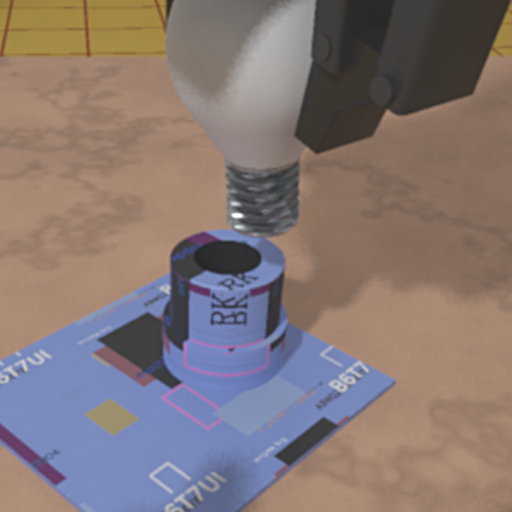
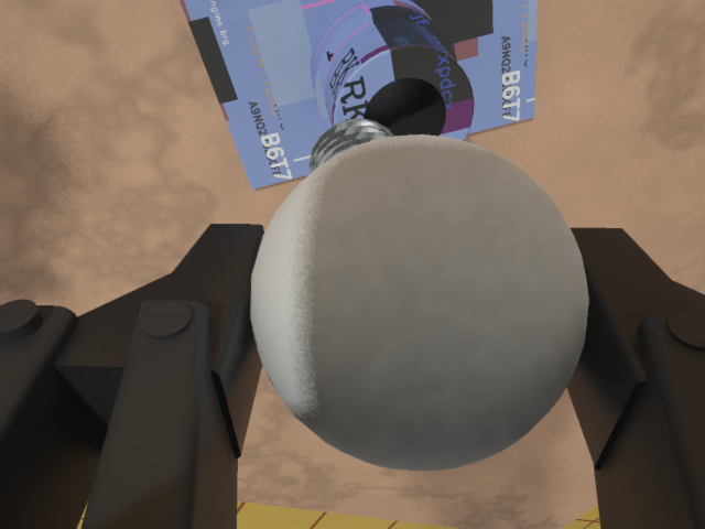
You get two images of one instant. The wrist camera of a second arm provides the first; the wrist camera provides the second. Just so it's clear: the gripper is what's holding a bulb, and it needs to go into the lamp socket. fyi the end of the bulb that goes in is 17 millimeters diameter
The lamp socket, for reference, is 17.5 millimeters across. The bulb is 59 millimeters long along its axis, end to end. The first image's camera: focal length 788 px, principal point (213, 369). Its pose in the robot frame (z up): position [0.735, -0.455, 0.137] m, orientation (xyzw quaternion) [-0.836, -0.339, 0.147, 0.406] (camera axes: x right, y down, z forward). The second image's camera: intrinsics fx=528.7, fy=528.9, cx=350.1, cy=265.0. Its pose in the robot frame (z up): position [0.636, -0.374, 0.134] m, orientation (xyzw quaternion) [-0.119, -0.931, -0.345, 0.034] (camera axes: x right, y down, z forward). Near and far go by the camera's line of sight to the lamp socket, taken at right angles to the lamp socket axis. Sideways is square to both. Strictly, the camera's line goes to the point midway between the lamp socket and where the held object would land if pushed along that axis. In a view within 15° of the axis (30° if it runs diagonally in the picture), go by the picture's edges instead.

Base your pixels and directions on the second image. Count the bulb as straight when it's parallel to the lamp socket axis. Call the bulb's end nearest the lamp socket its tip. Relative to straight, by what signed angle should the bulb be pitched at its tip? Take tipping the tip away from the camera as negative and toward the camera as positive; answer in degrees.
+3°
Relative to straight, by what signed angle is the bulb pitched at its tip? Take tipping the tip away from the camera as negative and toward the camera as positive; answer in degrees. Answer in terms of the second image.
-3°
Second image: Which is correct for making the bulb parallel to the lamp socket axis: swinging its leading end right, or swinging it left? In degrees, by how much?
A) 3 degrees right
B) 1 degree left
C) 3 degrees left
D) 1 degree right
A
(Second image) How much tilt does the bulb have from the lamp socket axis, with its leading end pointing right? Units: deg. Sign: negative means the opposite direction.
-3
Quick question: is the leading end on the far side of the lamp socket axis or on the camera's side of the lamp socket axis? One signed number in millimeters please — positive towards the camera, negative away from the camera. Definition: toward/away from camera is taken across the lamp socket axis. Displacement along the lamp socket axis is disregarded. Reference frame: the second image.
5.2
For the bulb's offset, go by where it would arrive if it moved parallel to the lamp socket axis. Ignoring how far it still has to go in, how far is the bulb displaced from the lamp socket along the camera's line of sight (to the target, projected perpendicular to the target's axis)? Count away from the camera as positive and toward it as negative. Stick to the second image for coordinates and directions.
-5.2 mm
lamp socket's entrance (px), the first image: (227, 257)
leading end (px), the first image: (262, 221)
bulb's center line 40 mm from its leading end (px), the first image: (262, 43)
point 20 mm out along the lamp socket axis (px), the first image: (231, 184)
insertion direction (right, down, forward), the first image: [-0.03, 0.78, 0.63]
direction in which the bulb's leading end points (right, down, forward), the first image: [0.04, 0.77, 0.64]
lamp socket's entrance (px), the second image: (404, 120)
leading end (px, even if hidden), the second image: (354, 161)
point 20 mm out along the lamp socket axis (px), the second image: (429, 167)
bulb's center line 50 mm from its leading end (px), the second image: (440, 363)
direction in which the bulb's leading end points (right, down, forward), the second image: [-0.17, -0.58, 0.80]
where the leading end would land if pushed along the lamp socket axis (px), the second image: (342, 123)
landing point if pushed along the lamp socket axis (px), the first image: (258, 280)
